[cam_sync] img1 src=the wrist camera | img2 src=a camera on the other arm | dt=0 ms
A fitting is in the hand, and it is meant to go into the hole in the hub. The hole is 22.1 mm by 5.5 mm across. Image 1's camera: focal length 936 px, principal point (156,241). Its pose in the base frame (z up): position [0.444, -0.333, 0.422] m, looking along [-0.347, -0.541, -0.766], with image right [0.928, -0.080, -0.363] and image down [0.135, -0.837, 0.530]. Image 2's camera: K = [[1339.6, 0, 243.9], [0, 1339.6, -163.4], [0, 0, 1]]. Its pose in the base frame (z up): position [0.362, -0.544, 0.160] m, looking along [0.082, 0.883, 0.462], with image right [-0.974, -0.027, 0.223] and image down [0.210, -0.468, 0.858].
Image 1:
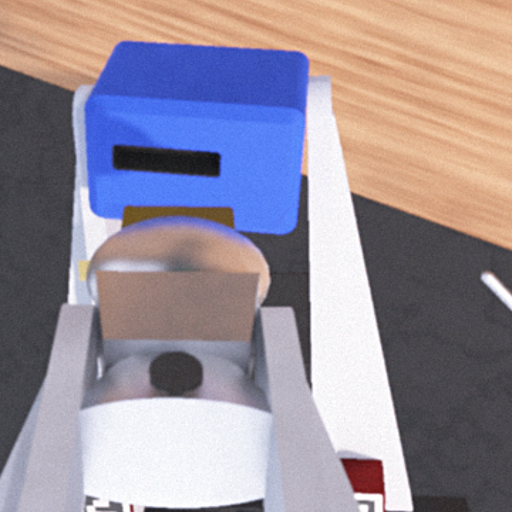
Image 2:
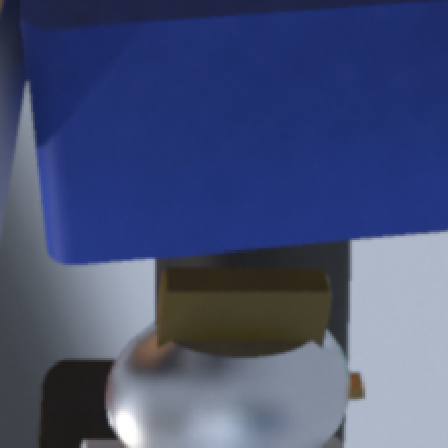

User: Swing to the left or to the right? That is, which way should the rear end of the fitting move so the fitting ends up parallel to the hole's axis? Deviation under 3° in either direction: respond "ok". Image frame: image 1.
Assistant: left

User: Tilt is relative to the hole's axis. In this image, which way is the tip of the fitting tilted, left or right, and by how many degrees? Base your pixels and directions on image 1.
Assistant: Left, 8 degrees

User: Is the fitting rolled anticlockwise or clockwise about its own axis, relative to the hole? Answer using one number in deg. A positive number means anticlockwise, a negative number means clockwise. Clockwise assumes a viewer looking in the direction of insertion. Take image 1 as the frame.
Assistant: 0

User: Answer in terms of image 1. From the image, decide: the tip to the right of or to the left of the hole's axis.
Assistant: right
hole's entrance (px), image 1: (166,161)
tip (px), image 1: (178,214)
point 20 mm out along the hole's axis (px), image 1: (150,211)
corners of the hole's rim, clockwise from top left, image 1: (113,145), (220,153), (219,177), (113,168)
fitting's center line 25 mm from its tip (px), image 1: (177,295)
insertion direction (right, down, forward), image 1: [0.16, -0.55, 0.82]
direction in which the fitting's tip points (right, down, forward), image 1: [0.03, -0.56, 0.83]
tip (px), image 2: (247,279)
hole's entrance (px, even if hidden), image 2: (288,153)
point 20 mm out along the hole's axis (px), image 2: (288,278)
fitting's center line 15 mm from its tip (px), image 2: (233,367)
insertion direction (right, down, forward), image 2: [-0.01, -0.88, -0.47]
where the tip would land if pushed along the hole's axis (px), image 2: (245,164)
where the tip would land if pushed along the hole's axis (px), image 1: (190,168)
